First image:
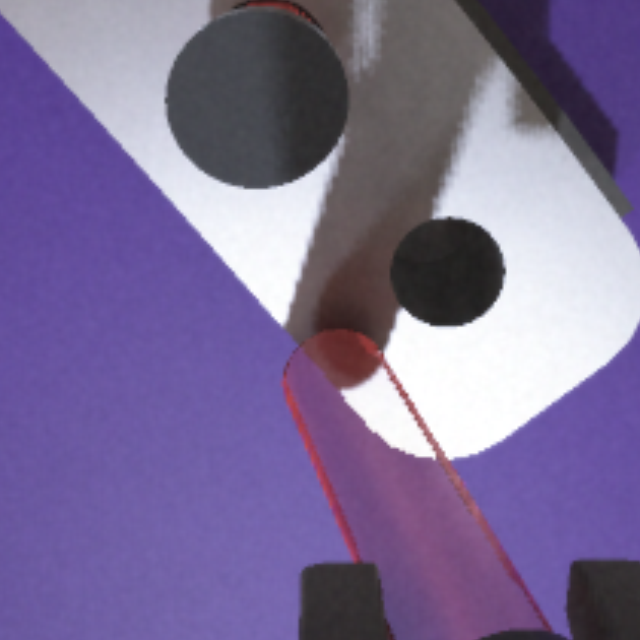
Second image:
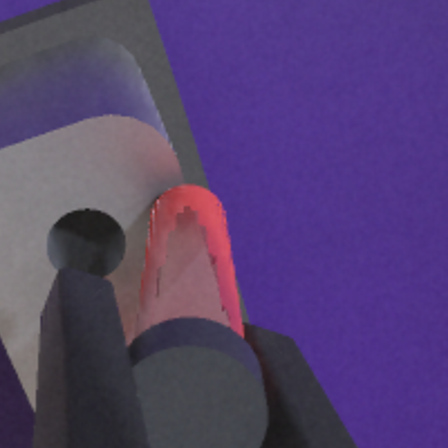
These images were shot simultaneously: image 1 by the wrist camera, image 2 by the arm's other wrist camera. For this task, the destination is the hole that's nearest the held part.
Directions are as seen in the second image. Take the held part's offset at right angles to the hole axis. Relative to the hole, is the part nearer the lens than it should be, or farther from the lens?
Nearer
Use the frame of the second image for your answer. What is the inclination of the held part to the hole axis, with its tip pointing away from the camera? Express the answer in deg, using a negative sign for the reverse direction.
9
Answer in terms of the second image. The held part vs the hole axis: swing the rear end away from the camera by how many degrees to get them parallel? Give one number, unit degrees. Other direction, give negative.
9
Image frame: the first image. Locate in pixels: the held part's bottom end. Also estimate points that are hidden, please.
(333, 375)
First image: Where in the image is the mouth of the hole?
(448, 273)
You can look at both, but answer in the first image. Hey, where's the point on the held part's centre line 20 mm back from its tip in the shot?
(381, 469)
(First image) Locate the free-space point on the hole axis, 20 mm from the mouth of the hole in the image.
(474, 334)
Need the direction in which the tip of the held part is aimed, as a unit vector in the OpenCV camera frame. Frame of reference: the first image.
[-0.21, -0.53, 0.82]
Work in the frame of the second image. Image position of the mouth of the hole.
(86, 245)
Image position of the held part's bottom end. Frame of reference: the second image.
(187, 219)
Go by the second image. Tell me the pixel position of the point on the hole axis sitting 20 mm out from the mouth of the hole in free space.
(93, 313)
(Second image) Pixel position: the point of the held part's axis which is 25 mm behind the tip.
(188, 278)
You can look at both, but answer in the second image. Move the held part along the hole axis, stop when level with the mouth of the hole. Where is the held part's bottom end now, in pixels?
(184, 211)
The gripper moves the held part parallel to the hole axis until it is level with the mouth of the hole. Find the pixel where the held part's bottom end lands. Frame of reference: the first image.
(332, 365)
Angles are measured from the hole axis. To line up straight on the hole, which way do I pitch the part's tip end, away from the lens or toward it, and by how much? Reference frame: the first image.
Away from the lens, 6°
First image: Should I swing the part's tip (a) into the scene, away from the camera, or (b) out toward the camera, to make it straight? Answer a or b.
a
